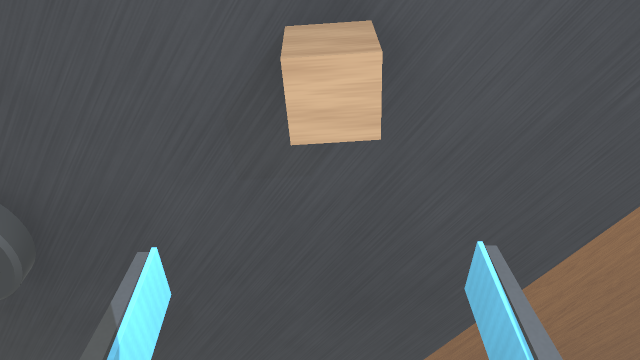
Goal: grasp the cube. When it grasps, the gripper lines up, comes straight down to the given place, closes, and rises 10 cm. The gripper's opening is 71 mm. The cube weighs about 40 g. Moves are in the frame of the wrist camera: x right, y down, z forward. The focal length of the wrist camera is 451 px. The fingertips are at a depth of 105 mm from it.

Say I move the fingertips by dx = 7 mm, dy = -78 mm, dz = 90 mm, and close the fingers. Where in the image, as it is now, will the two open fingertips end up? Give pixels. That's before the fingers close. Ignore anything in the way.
(252, 47) and (417, 45)

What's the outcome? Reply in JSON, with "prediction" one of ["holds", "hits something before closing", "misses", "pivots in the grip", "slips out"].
{"prediction": "holds"}

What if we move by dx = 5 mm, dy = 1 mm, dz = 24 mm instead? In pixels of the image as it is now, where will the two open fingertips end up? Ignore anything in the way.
(209, 257) and (458, 253)

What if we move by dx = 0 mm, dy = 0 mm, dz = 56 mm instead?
(218, 239) and (418, 235)
